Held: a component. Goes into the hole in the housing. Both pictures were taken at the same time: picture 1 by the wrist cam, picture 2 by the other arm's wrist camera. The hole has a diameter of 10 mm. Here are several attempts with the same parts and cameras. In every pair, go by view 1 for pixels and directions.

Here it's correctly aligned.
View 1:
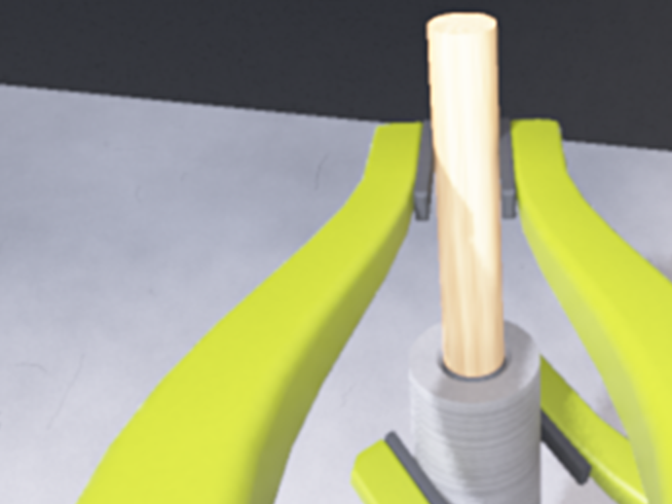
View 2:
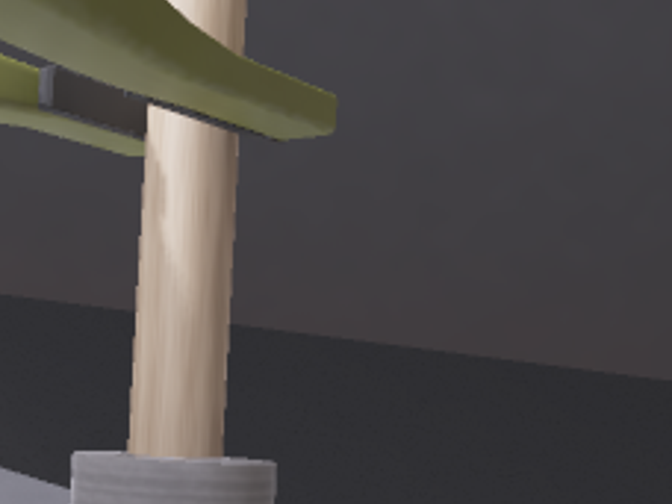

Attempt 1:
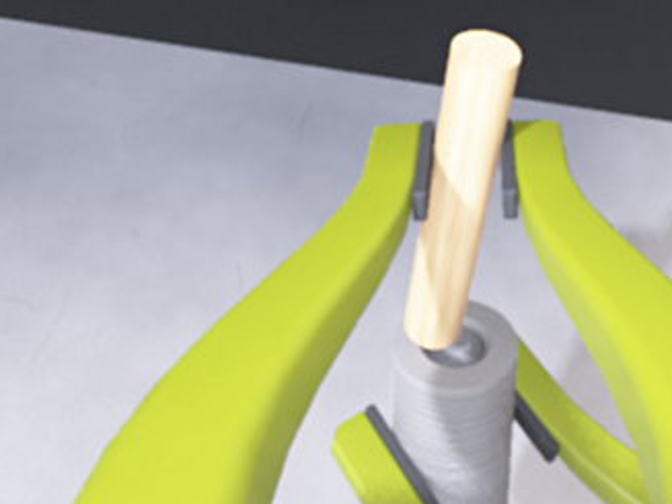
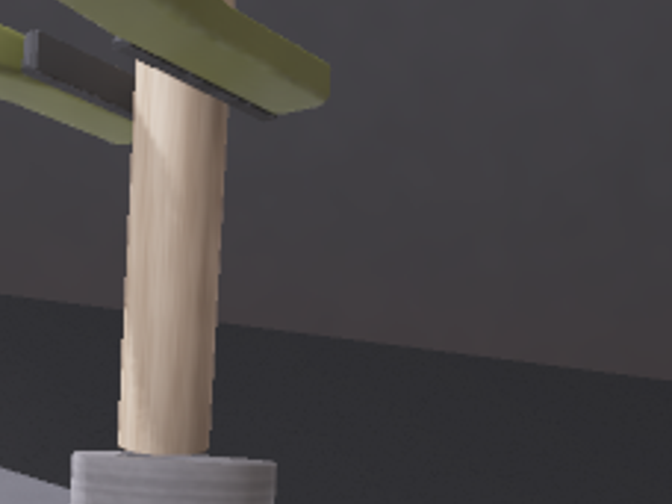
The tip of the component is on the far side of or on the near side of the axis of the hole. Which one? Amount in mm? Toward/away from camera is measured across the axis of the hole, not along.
Far side, 2.5 mm
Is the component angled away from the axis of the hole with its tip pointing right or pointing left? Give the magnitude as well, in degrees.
Left, 7 deg
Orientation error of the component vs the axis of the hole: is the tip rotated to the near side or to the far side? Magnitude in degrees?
Far side, 9 deg
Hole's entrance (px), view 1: x=455, y=341
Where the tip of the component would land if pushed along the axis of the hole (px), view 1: x=433, y=329
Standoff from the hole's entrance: 1.1 mm
